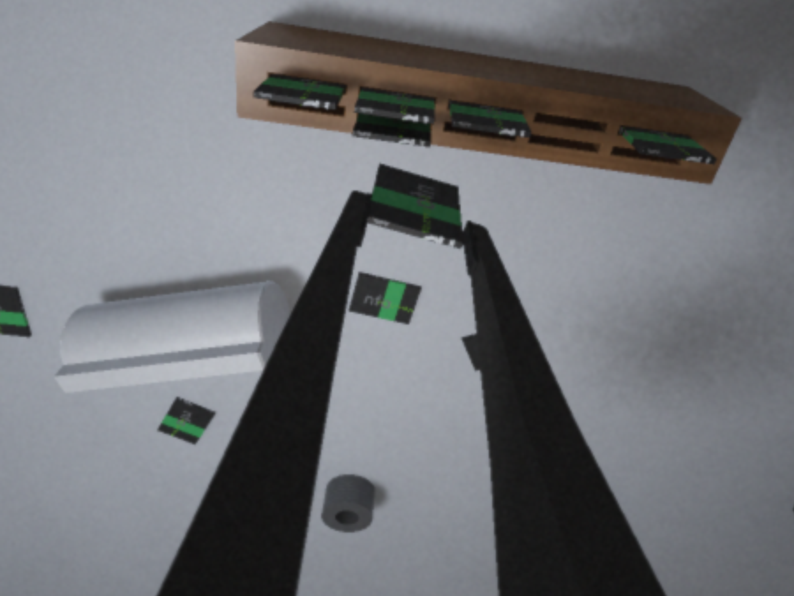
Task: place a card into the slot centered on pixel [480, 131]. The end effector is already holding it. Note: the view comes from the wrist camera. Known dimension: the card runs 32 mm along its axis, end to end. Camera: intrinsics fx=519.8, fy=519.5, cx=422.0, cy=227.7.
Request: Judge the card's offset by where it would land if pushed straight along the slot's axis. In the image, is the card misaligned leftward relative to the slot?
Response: Yes
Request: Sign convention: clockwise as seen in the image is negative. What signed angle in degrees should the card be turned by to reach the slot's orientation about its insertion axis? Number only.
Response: 9
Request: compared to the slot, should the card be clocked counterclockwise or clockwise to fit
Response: counterclockwise
